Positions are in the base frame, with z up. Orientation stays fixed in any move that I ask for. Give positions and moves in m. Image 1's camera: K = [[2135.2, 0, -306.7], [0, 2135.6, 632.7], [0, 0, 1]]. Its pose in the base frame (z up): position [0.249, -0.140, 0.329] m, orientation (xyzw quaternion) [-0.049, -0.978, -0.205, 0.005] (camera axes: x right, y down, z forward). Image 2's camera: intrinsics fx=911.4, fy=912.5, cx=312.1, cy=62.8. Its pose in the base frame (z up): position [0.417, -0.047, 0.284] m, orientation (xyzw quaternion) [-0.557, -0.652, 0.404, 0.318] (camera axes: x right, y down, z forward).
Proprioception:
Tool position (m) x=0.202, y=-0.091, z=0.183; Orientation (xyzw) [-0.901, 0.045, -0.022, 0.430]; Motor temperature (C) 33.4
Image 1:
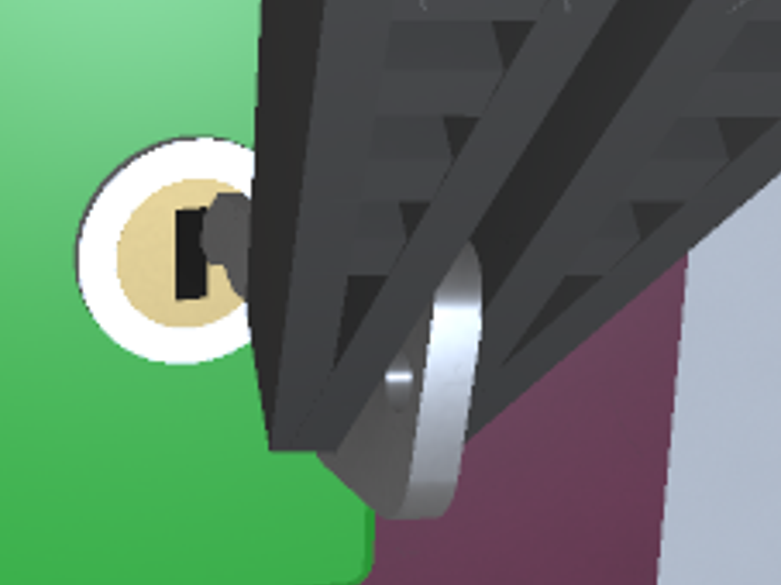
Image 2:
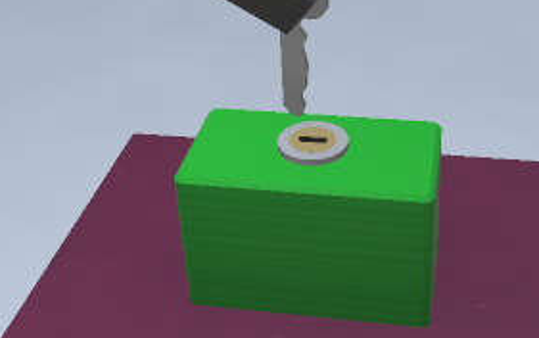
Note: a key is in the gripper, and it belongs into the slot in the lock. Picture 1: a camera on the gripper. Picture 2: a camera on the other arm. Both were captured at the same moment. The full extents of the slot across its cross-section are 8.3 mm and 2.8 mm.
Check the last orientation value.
[-0.901, 0.045, -0.022, 0.430]

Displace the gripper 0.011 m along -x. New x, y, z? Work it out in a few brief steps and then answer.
Now at x=0.202, y=-0.091, z=0.183
Move by x=-0.011, y=0.000, z=0.000
x: 0.202 - 0.011 = 0.191
y: -0.091 + 0.000 = -0.091
z: 0.183 + 0.000 = 0.183
Answer: x=0.191, y=-0.091, z=0.183

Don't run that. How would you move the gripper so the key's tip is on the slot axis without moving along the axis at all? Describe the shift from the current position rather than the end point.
x=0.000, y=0.004, z=0.000
